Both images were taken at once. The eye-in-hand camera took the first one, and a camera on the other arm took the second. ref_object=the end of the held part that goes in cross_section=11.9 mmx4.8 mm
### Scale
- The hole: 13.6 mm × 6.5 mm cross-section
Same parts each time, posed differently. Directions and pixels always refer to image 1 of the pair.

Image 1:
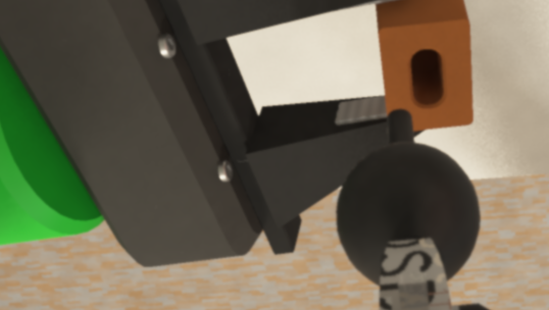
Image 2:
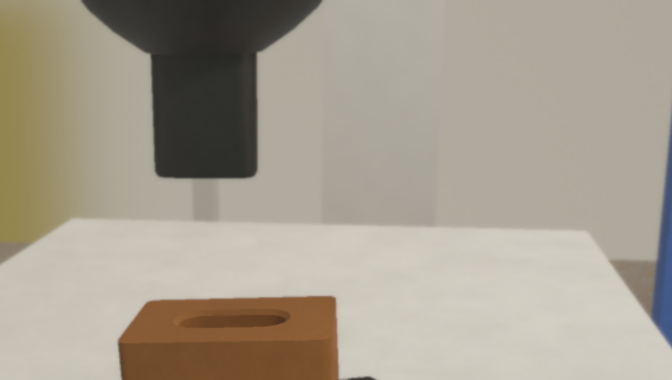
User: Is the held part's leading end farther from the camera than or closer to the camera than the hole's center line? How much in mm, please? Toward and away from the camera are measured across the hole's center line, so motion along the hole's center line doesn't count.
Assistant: Closer, 1 mm
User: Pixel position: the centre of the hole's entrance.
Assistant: (427, 79)
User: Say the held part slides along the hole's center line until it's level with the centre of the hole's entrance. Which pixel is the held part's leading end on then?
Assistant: (394, 79)
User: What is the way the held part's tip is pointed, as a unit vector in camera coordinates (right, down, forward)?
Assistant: [-0.05, -0.69, 0.72]

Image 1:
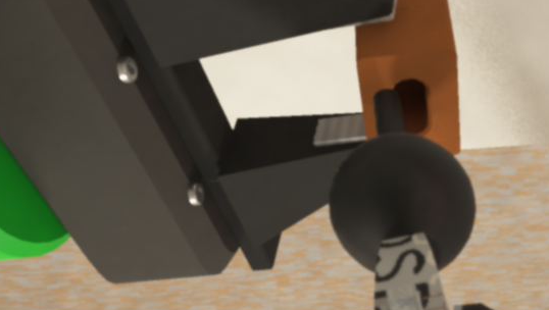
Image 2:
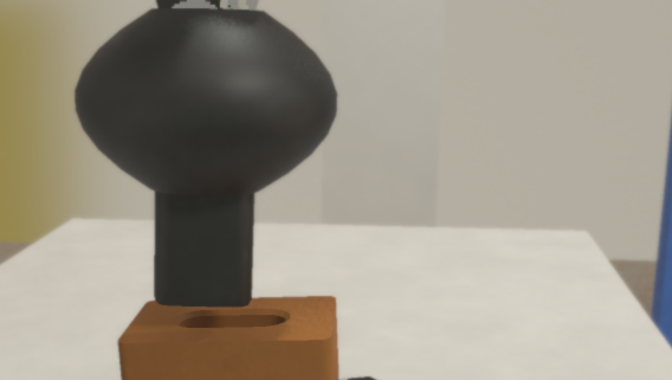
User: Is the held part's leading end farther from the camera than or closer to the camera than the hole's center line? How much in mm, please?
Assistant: Closer, 3 mm
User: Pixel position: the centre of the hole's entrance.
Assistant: (410, 109)
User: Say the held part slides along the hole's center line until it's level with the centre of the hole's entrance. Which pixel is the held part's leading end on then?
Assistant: (389, 99)
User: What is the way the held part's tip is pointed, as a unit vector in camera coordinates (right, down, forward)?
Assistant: [-0.09, -0.77, 0.64]

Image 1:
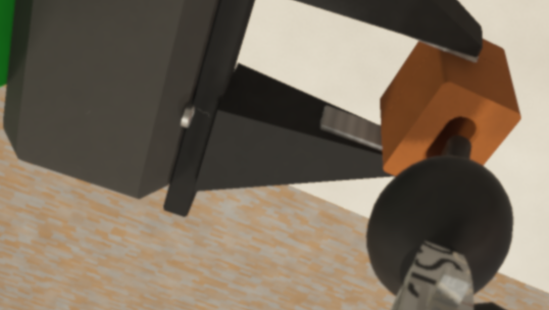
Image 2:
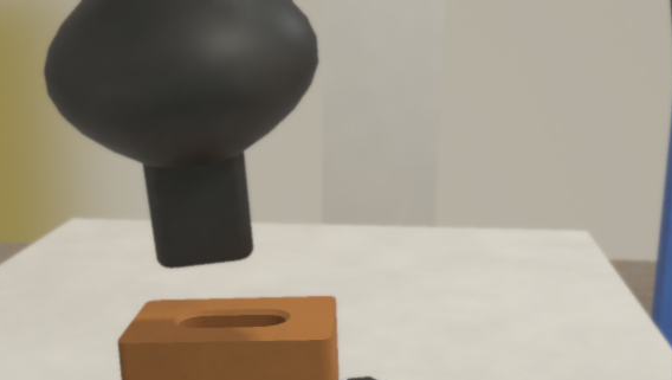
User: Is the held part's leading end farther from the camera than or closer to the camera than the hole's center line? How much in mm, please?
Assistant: Closer, 3 mm
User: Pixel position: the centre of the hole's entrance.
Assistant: (450, 143)
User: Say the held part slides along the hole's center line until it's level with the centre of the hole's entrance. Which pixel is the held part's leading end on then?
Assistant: (448, 131)
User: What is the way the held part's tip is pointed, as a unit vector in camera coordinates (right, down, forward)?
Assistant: [0.15, -0.59, 0.79]

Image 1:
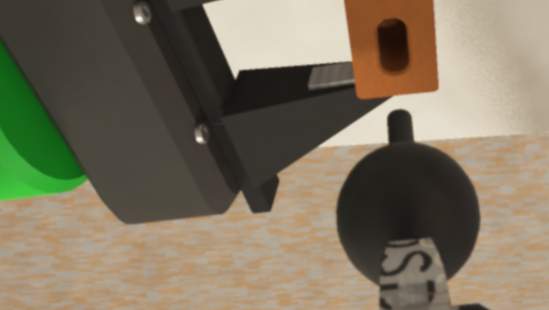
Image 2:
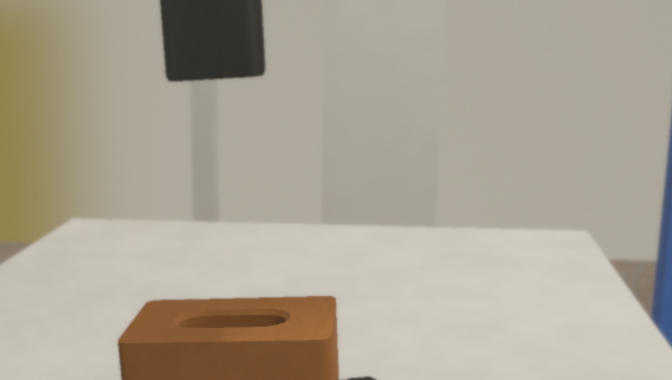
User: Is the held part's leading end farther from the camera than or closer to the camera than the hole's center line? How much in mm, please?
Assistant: 0 mm
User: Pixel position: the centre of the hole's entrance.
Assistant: (393, 47)
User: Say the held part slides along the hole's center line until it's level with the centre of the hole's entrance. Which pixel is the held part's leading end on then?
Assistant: (393, 47)
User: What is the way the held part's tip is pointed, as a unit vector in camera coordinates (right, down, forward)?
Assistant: [-0.05, -0.69, 0.72]
